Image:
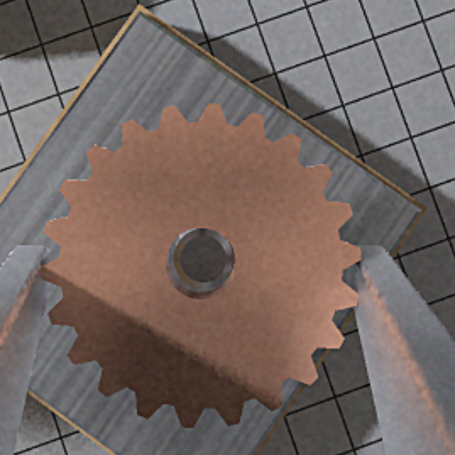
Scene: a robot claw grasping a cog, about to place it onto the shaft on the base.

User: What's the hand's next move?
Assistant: It's lined up and straight, so guide it straight on.

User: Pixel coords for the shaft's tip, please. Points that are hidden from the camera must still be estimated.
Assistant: x=203, y=259

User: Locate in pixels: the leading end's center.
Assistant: x=201, y=258

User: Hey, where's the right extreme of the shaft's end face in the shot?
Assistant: x=226, y=259

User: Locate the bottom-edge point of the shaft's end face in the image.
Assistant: x=203, y=282

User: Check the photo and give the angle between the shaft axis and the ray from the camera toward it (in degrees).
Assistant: 4 degrees

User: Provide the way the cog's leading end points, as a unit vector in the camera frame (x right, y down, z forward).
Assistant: [0.00, 0.10, 0.99]

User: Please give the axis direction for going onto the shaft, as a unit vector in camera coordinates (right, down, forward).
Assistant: [0.00, 0.10, 0.99]

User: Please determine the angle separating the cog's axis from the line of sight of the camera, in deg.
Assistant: 4 degrees

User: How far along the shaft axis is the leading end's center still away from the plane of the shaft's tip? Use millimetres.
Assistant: Hard to tell when looking along the axis: probably 0 to 5 mm. A side view would help.

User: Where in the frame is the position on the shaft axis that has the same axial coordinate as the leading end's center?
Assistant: x=203, y=259

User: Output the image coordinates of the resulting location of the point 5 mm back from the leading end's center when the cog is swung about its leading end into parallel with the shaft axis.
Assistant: x=201, y=261

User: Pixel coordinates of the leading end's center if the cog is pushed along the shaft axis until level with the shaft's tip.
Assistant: x=201, y=258
